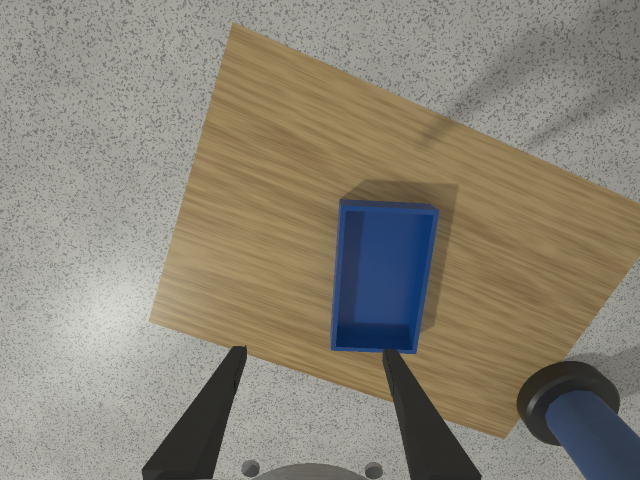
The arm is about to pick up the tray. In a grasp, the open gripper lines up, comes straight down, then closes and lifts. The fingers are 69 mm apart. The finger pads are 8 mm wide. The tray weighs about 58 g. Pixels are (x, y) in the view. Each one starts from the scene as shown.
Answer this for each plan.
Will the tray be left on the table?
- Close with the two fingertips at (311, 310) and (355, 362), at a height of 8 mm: Yes
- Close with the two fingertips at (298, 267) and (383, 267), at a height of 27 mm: Yes
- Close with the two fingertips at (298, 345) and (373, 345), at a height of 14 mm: Yes
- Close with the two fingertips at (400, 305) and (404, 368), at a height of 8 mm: No
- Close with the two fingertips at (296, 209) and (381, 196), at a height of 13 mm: Yes
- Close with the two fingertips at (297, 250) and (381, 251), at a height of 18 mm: No
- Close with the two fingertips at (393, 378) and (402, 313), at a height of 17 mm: No
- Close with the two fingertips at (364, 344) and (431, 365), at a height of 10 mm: Yes
